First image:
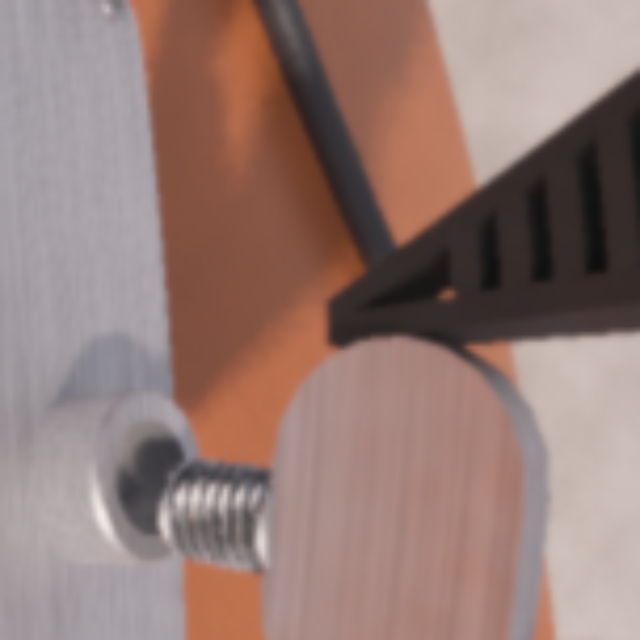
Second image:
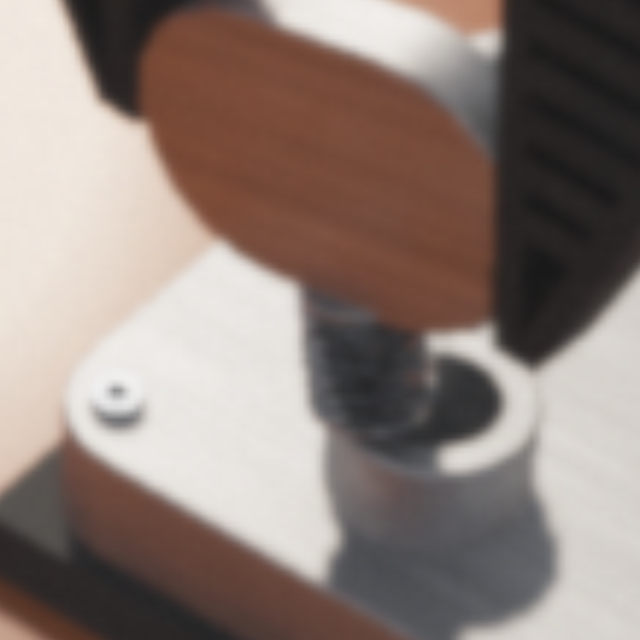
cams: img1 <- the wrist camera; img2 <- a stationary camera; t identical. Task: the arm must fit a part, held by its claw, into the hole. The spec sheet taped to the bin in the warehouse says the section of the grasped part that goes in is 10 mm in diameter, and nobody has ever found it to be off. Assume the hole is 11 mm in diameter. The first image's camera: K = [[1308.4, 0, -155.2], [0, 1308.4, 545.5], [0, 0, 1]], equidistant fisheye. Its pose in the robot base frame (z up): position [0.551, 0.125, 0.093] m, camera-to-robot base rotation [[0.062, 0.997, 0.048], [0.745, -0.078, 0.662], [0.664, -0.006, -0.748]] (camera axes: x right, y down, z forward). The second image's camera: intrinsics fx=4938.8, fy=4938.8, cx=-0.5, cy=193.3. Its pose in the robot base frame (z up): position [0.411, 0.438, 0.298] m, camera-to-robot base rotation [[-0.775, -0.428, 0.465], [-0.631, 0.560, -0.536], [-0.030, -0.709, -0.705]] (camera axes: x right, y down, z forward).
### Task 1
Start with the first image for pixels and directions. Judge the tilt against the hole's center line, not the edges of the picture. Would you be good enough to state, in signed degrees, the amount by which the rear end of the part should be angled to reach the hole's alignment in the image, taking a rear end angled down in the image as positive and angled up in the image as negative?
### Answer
-9°
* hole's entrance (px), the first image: (152, 476)
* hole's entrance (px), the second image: (434, 397)
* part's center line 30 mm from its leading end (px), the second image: (342, 75)
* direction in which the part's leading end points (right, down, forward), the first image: [-0.61, -0.16, 0.77]
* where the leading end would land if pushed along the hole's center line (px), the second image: (369, 408)
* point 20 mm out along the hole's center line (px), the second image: (455, 200)
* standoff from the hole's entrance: 1 mm
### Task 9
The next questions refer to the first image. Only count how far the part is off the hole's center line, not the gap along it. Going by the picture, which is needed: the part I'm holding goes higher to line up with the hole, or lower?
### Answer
higher
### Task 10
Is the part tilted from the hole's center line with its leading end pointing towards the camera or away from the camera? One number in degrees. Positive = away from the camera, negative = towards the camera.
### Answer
-1
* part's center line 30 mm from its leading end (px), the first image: (473, 558)
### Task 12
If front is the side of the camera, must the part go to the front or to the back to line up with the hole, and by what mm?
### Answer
To the front, 4 mm.
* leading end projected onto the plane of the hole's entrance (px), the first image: (181, 507)
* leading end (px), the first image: (188, 507)
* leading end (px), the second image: (369, 400)
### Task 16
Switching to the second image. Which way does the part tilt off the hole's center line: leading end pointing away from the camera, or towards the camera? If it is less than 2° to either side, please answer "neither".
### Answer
towards
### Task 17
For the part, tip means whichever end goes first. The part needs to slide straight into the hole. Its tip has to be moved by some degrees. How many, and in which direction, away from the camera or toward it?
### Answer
5 degrees, away from the camera.
